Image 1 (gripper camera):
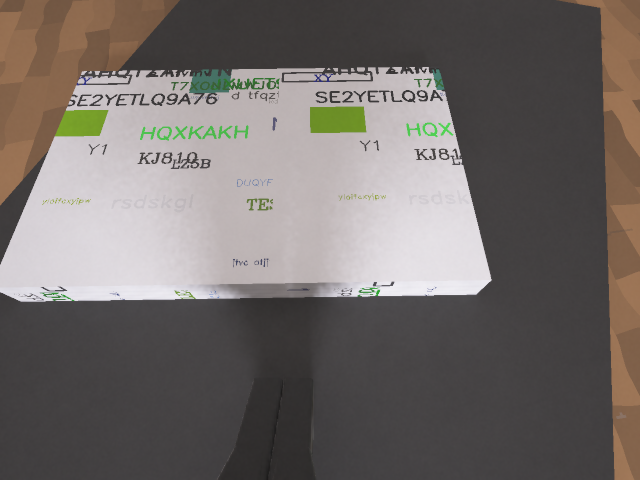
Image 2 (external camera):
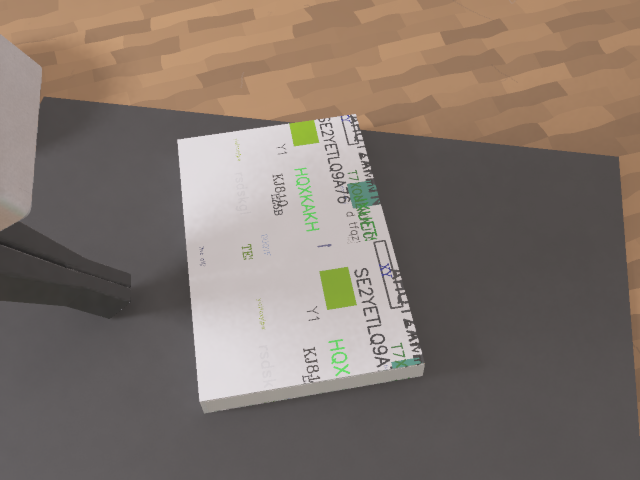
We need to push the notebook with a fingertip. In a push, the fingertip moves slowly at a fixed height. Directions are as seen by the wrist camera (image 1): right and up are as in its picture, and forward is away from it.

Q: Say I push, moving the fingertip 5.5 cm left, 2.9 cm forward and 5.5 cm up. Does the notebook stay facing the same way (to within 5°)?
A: No.

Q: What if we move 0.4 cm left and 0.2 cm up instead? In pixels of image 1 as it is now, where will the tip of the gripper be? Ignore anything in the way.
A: (267, 396)

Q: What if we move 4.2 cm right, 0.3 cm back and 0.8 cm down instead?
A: (443, 440)
